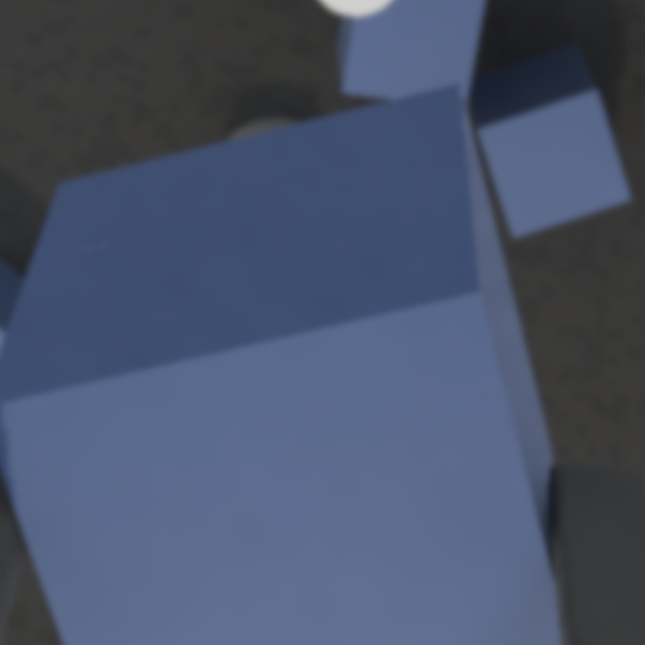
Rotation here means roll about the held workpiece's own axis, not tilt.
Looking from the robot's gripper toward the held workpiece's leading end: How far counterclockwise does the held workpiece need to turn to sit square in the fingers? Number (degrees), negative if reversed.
-15.0

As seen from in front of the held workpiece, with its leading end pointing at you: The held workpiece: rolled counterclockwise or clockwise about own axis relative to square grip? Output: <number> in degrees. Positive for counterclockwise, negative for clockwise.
-15.0

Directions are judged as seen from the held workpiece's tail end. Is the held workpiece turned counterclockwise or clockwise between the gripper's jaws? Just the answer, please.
Counterclockwise

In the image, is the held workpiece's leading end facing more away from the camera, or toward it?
Away
